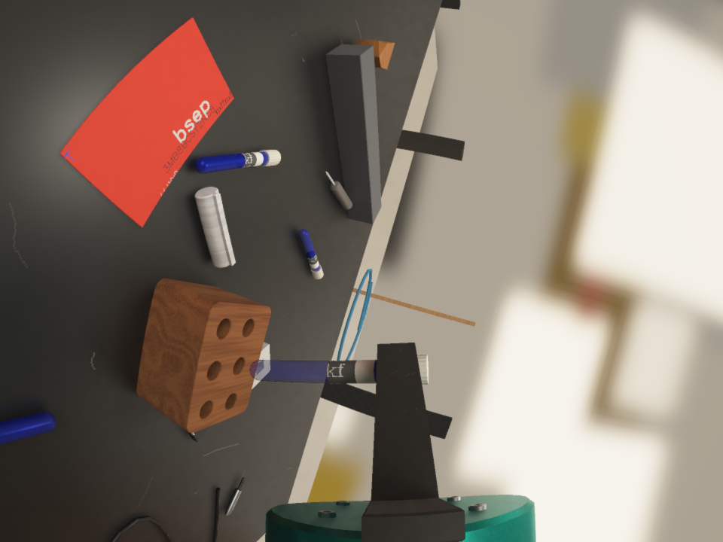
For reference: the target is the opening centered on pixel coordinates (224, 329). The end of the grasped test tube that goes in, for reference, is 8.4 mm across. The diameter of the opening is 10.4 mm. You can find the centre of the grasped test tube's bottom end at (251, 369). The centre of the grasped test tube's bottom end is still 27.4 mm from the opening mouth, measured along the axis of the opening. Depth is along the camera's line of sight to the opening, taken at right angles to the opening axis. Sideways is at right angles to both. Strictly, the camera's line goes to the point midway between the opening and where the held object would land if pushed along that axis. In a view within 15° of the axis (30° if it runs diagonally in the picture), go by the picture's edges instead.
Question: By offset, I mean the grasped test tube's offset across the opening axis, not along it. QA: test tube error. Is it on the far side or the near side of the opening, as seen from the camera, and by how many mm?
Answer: Near side, 10.5 mm
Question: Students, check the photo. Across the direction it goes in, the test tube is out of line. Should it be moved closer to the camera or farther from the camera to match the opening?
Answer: Farther
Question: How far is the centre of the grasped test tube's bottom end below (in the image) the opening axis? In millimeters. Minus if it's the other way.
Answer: 11.3
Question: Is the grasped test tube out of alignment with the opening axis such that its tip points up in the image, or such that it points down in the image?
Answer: Down
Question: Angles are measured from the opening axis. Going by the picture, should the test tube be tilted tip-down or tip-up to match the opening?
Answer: tip-up
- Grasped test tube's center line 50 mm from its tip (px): (373, 371)
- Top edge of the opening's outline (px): (228, 319)
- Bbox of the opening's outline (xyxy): [217, 319, 231, 339]
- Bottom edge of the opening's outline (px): (219, 339)
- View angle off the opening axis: 56 degrees
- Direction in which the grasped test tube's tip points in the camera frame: [-0.97, 0.09, 0.23]
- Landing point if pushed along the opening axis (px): (202, 345)
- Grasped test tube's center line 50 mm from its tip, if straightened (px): (367, 417)
